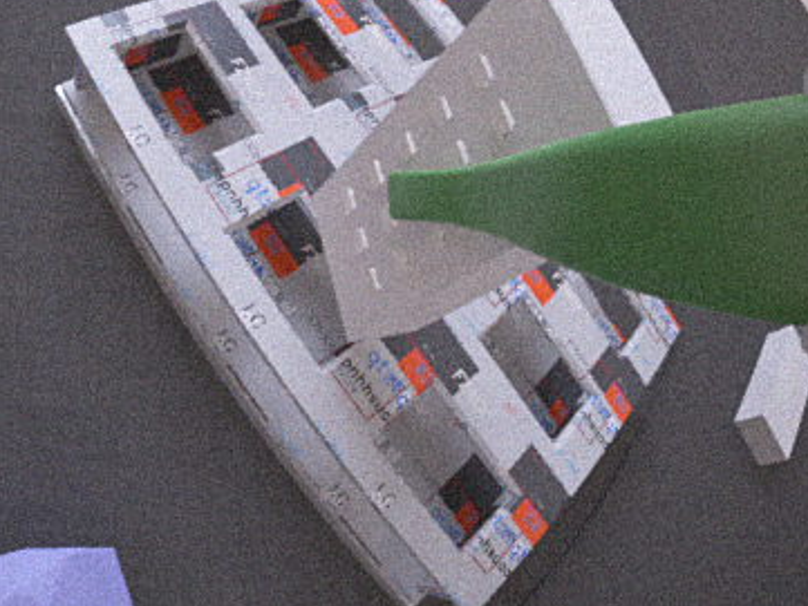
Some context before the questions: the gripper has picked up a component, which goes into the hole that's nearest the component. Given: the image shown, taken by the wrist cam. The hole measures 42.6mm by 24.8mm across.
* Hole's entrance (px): [311, 277]
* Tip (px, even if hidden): [362, 265]
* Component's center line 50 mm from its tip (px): [488, 166]
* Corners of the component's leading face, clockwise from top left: [312, 200], [374, 198], [412, 329], [348, 341]
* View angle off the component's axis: 36°
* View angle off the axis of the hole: 28°
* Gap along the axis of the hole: 16.0 mm
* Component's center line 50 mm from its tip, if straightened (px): [481, 172]
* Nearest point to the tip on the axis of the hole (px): [335, 256]
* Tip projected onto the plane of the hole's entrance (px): [336, 284]
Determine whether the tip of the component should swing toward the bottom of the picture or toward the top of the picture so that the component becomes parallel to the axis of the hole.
Up
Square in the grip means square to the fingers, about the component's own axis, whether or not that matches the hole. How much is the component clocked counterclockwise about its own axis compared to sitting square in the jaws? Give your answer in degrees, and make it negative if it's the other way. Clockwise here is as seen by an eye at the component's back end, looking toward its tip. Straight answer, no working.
0
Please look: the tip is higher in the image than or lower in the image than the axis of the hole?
Lower
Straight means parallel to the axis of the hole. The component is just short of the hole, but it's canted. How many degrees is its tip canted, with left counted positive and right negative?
+2°
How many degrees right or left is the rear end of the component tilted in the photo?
2° right.
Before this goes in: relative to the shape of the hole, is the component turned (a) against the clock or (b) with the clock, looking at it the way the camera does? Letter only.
b
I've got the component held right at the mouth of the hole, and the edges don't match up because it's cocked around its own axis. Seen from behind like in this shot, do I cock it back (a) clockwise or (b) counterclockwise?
b
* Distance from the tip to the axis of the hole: 7.3 mm
